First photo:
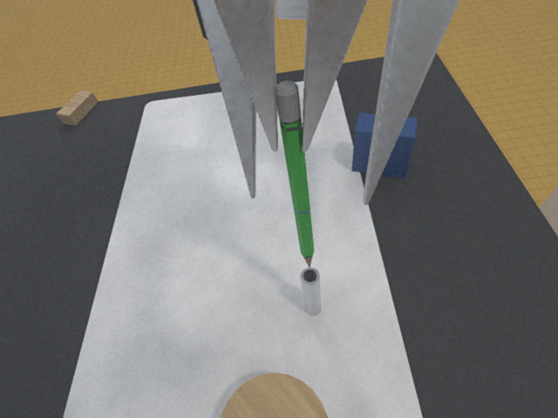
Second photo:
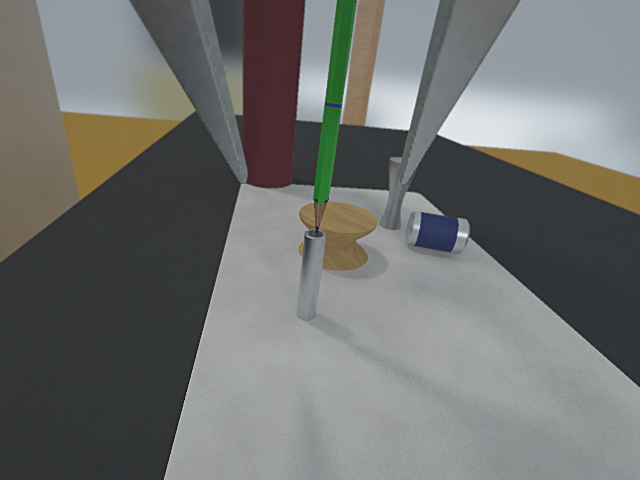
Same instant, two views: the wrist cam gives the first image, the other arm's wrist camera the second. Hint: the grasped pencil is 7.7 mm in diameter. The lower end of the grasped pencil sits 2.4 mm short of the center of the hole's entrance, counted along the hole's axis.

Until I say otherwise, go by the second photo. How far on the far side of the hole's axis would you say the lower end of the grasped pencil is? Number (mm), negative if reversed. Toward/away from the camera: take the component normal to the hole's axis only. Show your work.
The second photo: lower end at (316, 233), hole at (315, 233)
The first photo: lower end at (309, 266), hole at (310, 275)
Let g be the gap along the axis, d the offset away from the second photo's camera, and s the offset to the right in the second photo
s ≈ 0.5 mm
In the second photo it looks 0.2 mm out along the axis: 0.9 g + 0.43 d = 0.2
In the first photo it looks 5.1 mm out along the axis: 0.43 g - 0.89 d + 0.14 s = 5.1
Solving: g = 2.4 mm, d = -4.5 mm
So: -4.5
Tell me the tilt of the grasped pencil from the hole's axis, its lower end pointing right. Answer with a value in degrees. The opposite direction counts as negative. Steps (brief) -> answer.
Lower end at (316, 233)
50 mm back along its center line: (330, 129)
If it were straight, that would be at (328, 129)
The difference has a component of 1.5 px right
At about 2.32 px/mm, that's 1.5 / 2.32 = 0.6 mm
Its tail end leans asin(0.6 / 50) = 1° that way, so its lower end points left
So: -1
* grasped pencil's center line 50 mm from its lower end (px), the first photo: (303, 219)
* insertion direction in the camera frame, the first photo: [0.11, 0.58, 0.81]
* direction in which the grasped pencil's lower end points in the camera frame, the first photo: [0.12, 0.58, 0.80]
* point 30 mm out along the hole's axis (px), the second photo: (322, 176)
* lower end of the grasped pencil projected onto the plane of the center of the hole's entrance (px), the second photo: (315, 237)
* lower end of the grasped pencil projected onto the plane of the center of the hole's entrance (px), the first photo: (309, 268)
